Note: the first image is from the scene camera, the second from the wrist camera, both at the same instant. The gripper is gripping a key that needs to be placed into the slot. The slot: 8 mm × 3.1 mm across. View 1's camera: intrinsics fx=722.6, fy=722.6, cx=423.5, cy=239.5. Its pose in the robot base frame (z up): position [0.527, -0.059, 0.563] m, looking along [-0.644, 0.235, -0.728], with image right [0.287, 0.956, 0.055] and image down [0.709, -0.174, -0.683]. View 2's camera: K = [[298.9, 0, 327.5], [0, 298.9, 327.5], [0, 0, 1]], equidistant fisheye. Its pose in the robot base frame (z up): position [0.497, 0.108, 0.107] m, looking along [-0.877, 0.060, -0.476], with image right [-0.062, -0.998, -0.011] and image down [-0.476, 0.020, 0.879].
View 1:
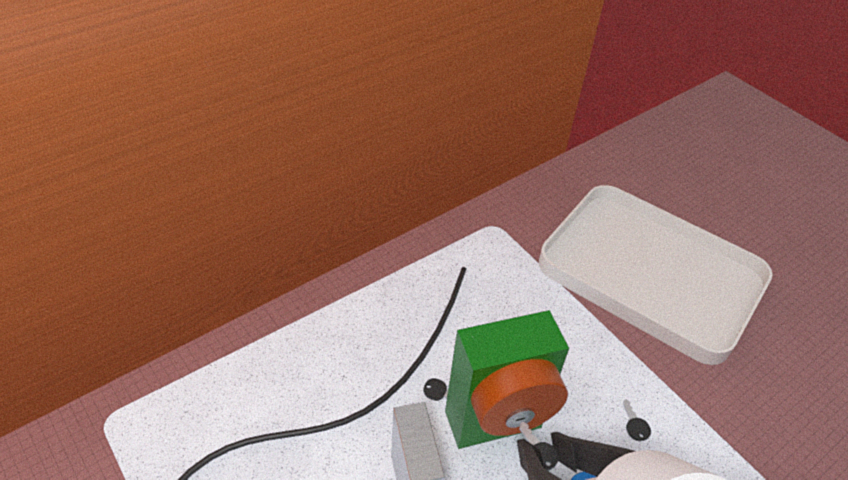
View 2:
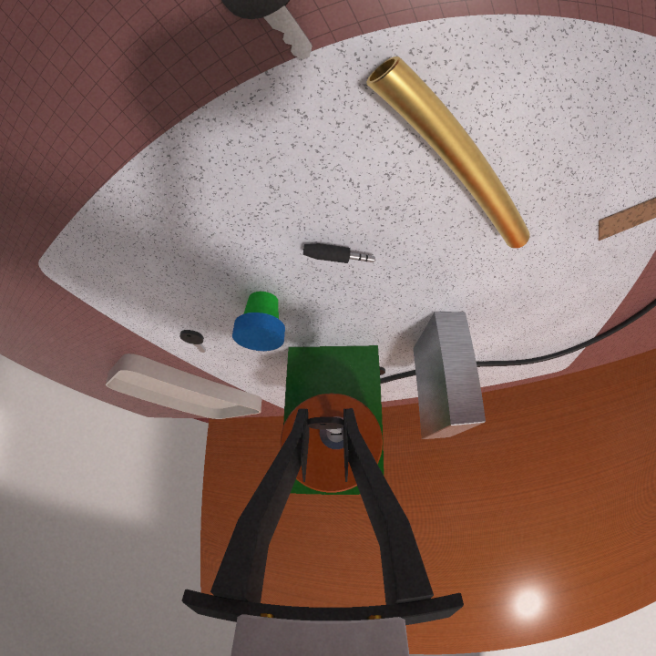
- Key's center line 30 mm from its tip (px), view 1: [543, 457]
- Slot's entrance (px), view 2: [336, 432]
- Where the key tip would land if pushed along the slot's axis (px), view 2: [336, 432]
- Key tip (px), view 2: [336, 431]
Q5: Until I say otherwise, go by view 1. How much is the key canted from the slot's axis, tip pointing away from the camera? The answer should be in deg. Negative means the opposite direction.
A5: -5
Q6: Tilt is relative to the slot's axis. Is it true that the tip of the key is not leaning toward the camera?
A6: No
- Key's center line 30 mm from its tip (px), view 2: [325, 423]
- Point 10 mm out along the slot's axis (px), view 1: [525, 430]
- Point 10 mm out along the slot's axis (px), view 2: [335, 430]
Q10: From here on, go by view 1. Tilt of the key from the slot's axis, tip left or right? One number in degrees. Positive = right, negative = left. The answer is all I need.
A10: -9
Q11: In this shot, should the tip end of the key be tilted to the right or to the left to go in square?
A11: It should be tilted to the right.
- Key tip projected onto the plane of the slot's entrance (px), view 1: [520, 419]
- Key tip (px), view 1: [521, 423]
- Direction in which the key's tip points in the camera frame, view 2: [0.24, 0.48, 0.84]
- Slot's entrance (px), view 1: [520, 419]
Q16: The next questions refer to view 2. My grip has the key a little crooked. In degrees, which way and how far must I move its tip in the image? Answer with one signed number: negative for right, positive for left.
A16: 10°
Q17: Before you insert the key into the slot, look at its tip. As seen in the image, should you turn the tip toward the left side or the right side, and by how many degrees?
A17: The left side, 10 degrees
